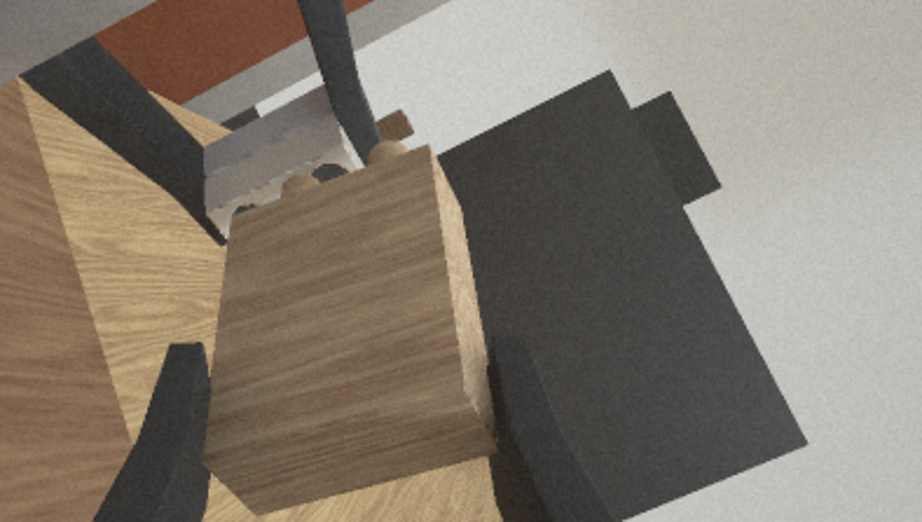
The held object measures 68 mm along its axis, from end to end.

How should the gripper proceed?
Tilt the held object's back end 8° right and 2° closer to the camera, pivoting on its tip. Shift the held object 12.7 mm left and 9.2 mm farther from the camera. Then slide it straight in.
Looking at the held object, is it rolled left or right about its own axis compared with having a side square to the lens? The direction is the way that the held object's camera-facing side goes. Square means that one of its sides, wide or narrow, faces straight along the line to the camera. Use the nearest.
left
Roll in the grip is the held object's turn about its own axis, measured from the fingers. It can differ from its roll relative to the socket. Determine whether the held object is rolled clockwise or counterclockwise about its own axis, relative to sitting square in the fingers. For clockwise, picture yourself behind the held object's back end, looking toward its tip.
counterclockwise
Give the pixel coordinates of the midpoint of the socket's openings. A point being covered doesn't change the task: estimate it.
(289, 202)
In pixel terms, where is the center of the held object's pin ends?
(345, 172)
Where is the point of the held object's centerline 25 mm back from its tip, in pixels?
(347, 256)
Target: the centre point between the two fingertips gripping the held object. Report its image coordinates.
(348, 379)
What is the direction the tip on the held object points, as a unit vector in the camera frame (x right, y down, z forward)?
[-0.02, -0.67, 0.75]
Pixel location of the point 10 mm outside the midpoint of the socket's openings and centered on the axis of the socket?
(294, 230)
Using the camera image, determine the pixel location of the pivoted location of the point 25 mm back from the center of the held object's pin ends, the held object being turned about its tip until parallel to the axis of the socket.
(365, 249)
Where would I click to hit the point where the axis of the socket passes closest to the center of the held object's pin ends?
(292, 219)
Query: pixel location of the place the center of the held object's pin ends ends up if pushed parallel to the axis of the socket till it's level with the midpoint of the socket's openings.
(340, 156)
